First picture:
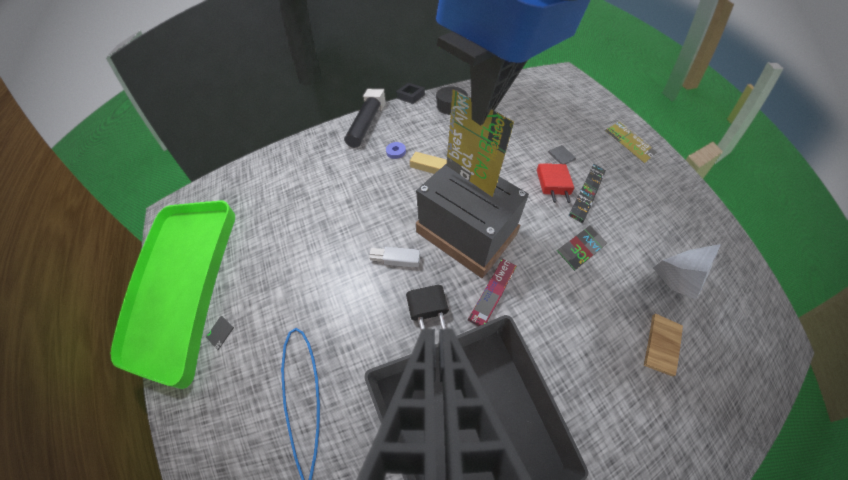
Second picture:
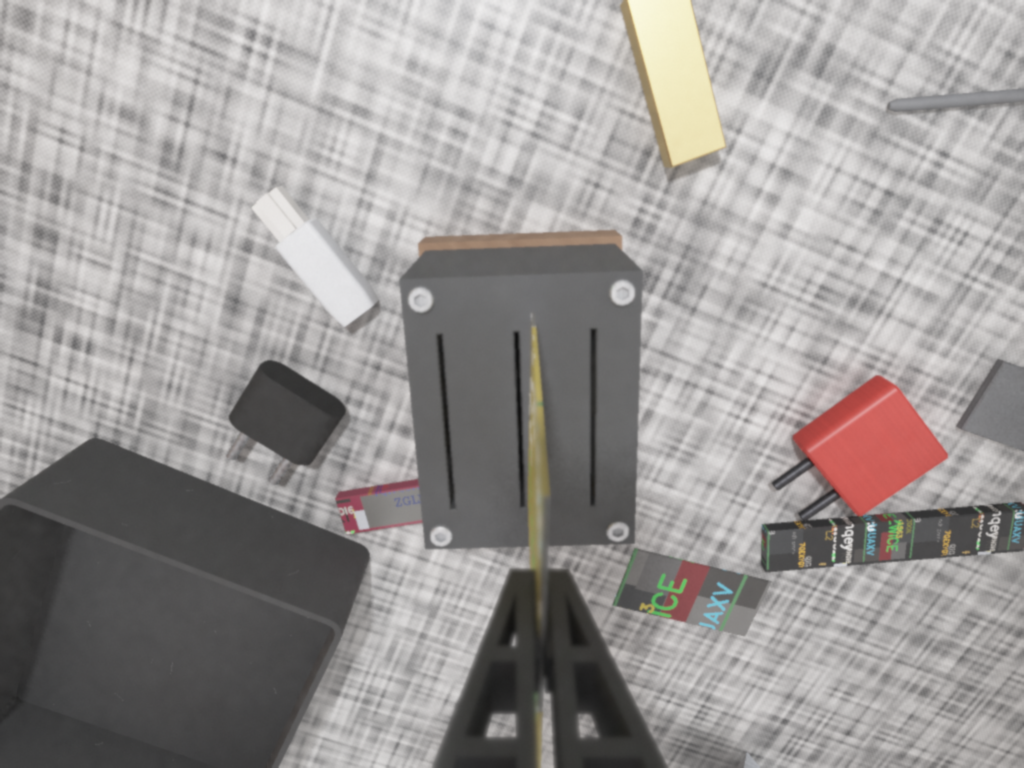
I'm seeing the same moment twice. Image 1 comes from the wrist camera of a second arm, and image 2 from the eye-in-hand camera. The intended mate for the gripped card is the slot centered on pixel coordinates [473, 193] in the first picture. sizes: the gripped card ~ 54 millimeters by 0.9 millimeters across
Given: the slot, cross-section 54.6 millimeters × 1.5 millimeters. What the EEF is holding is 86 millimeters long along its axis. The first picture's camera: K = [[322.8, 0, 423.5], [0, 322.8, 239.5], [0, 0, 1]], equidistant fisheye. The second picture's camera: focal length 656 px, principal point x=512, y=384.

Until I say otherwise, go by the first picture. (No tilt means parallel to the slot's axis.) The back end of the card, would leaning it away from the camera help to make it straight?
Yes

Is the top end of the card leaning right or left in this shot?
Right.

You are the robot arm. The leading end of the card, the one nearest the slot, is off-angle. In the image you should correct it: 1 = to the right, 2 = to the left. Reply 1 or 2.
1

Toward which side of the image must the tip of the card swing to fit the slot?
Right

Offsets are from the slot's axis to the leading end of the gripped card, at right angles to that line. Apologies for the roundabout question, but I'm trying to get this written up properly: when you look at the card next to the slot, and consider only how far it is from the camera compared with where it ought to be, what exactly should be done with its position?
Move it closer to the camera

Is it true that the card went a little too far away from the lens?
Yes

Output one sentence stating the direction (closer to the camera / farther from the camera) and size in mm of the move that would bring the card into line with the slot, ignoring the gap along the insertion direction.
Move it 7 mm closer to the camera.

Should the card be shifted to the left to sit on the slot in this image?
No

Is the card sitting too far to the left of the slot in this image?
Yes

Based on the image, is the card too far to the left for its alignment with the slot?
Yes

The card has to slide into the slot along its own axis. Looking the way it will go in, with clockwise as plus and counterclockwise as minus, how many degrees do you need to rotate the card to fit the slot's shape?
-3°
